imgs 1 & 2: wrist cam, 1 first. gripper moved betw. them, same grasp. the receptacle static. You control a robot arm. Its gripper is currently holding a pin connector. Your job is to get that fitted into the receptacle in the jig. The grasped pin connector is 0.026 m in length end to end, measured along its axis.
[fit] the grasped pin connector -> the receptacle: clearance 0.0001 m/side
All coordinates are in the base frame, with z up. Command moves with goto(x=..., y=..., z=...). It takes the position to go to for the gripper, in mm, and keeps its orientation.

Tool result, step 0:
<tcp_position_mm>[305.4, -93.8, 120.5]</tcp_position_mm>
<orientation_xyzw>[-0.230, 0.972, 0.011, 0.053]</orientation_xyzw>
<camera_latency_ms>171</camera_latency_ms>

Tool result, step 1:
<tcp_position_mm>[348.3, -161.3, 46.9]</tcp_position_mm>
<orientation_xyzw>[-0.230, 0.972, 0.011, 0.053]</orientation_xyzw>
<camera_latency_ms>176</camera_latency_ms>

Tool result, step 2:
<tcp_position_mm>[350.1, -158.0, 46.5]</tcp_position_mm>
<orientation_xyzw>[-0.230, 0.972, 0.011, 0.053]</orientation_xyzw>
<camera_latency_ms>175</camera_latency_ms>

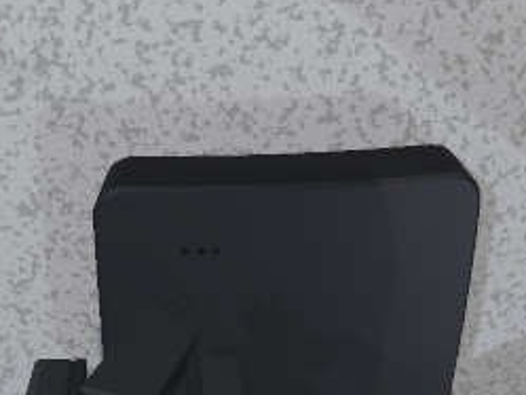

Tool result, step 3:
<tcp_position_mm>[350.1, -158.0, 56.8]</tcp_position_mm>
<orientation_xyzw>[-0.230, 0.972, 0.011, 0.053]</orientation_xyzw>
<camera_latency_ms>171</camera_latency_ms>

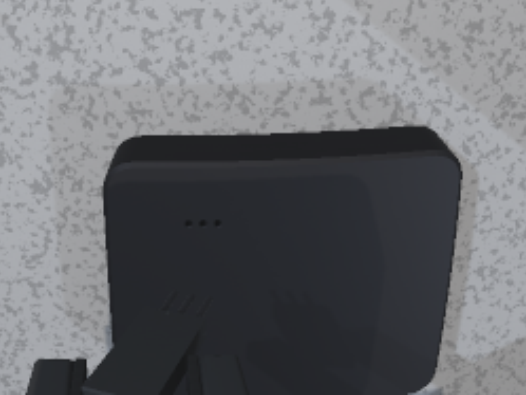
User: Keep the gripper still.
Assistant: goto(x=350.1, y=-158.0, z=56.8)
